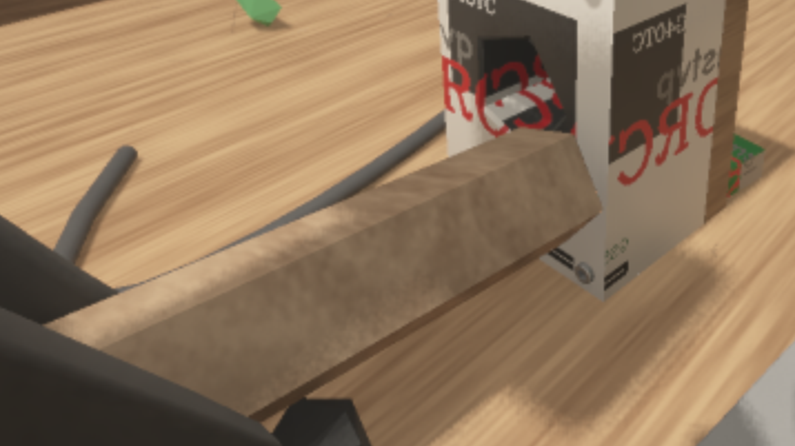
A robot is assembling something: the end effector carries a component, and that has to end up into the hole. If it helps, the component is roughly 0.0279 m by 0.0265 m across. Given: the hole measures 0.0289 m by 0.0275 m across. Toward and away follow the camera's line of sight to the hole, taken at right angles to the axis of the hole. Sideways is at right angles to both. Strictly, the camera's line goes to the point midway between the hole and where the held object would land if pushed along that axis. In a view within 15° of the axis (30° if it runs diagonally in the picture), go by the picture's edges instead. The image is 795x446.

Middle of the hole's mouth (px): (515, 91)
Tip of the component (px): (557, 180)
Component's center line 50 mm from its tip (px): (355, 281)
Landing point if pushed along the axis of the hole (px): (562, 177)
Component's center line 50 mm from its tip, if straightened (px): (356, 295)
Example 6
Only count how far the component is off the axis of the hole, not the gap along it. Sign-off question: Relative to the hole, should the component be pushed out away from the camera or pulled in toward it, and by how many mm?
Out away from the camera, 1.6 mm
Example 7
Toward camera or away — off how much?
1.6 mm toward the camera.
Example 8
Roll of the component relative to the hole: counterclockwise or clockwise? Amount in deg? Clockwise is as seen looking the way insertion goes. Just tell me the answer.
Clockwise, 1°
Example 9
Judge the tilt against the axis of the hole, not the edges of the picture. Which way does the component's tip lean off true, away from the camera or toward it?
Away
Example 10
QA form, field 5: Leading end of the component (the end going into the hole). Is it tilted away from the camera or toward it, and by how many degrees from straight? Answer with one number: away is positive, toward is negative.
2°
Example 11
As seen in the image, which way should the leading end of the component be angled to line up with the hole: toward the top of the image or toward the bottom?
top
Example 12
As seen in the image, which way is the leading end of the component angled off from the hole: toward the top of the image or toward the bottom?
bottom
